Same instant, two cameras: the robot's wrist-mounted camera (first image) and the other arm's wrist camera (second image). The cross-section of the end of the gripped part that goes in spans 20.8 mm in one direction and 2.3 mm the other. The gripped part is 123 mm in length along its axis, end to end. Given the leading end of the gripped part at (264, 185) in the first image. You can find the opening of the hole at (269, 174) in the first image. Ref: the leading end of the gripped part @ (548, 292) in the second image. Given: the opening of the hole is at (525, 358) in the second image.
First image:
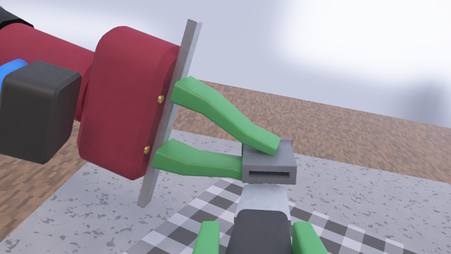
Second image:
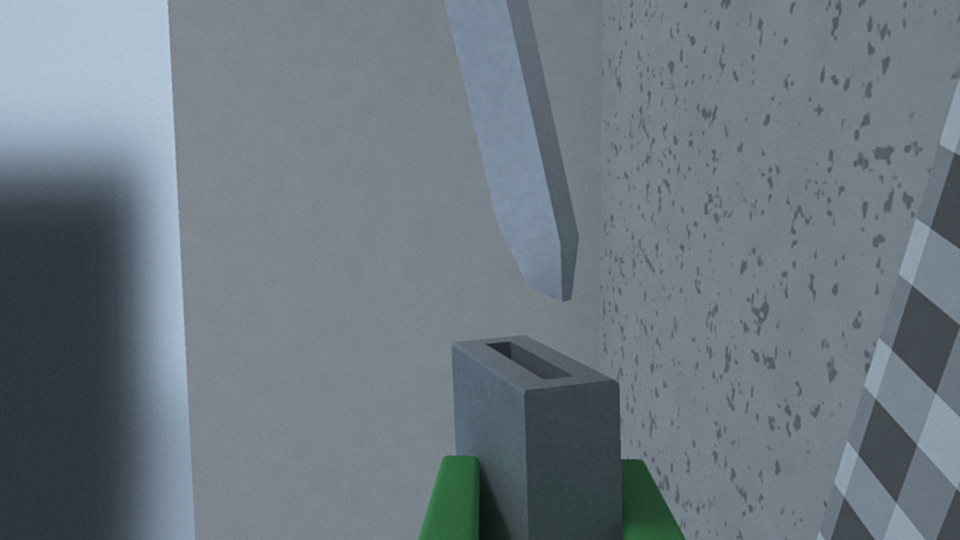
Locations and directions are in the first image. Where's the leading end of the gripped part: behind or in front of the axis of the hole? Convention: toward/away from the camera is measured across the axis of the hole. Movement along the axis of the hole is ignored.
Behind
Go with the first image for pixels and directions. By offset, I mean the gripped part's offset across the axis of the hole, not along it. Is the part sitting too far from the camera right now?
Yes
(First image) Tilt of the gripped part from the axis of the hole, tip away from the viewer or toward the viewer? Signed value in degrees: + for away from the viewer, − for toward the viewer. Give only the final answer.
13
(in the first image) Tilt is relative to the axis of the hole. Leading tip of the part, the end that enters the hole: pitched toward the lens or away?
Away
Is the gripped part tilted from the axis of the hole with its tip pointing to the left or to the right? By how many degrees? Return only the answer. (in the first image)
Right, 1°
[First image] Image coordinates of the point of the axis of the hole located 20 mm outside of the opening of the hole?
(270, 190)
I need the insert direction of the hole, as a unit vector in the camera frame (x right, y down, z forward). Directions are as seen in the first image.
[0.07, -0.28, 0.96]
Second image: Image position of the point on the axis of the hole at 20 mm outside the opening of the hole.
(520, 199)
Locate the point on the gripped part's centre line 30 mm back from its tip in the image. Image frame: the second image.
(492, 47)
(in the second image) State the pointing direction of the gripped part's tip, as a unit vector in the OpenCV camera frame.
[0.23, 0.95, 0.22]
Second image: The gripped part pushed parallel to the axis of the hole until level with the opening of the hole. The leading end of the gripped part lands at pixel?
(550, 360)
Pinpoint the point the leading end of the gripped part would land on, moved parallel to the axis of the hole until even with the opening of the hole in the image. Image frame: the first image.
(264, 178)
